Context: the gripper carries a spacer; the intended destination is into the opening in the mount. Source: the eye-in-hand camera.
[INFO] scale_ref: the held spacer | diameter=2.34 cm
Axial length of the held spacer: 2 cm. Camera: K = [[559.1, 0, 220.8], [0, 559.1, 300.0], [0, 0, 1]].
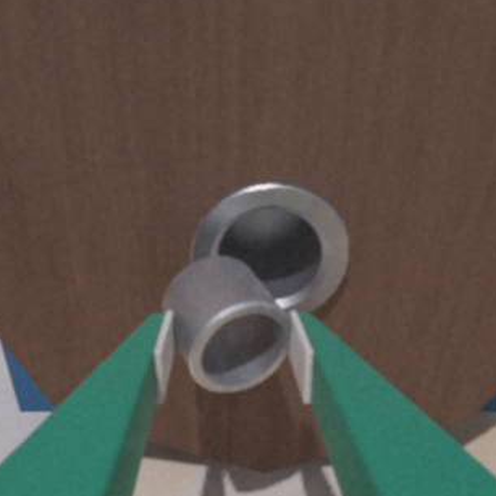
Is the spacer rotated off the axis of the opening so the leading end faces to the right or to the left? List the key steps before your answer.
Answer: Leading end at [210, 300]
10 mm back along its center line: [226, 324]
If it were straight, that would be at [209, 325]
The difference has a component of 16.5 px to the right
At about 4.56 px/mm, that's 16.5 / 4.56 = 3.6 mm
Its rear end leans asin(3.6 / 10) = 21° that way, so its leading end points to the left
So: left
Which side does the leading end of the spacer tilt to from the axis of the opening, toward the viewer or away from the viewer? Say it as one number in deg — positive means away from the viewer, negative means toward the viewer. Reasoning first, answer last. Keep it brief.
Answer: Leading end at [210, 300]
10 mm back along its center line: [226, 324]
If it were straight, that would be at [209, 325]
The difference has a component of 1.4 px away from the viewer
At about 3.68 px/mm, that's 1.4 / 3.68 = 0.4 mm
Its rear end leans asin(0.4 / 10) = 2° that way, so its leading end points toward the viewer
So: -2
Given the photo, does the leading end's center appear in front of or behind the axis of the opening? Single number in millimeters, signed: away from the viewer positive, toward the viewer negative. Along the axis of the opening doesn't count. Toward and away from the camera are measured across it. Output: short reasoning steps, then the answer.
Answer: Leading end at [210, 300], opening at [270, 260]
Gap along the axis ≈ 9.5 mm
Pushed straight in, it lands at [211, 278]
Its miss has a component of 14.8 px away from the viewer
Scale that way ≈ 3.51 px/mm
Offset = 14.8 / 3.51 = 4.2 mm
So: 4.2
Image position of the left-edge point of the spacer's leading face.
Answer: [162, 313]
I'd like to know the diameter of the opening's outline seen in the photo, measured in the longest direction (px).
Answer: 107 px
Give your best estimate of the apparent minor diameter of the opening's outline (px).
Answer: 91 px
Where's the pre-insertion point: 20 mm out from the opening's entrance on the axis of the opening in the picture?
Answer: [276, 307]
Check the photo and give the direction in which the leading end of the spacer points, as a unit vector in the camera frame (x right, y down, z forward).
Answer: [-0.36, -0.53, 0.76]
